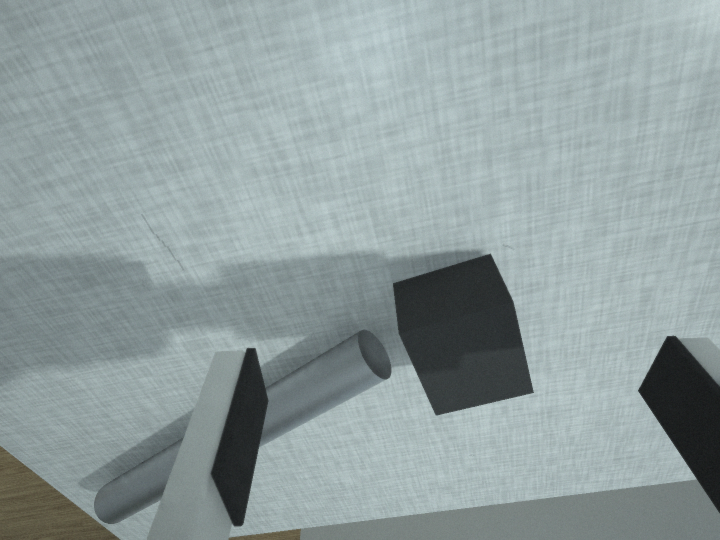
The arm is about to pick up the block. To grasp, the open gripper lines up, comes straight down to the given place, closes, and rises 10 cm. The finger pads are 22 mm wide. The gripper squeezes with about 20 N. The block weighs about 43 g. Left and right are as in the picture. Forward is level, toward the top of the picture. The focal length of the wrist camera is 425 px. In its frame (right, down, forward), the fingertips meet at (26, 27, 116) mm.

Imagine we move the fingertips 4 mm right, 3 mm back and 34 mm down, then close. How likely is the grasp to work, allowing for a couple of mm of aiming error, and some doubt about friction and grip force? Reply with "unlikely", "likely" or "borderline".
likely
